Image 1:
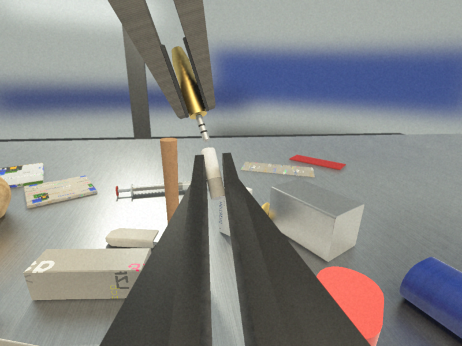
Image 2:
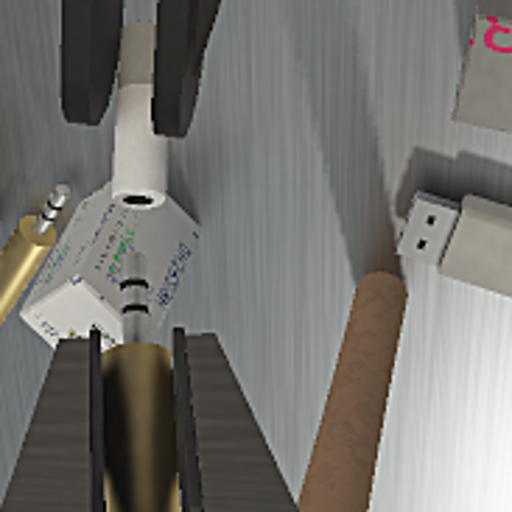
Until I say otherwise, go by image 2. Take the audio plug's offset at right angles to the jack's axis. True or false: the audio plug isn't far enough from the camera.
False
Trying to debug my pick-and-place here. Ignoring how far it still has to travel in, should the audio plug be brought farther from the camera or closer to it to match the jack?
Closer
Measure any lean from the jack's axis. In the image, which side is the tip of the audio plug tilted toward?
Left
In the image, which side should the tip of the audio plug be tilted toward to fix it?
Right
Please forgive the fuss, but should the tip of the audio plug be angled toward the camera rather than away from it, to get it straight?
Yes
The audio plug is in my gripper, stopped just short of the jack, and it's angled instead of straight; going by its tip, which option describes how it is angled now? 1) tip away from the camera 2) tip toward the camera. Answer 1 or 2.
1
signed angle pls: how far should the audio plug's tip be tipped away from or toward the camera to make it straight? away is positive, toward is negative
-9°
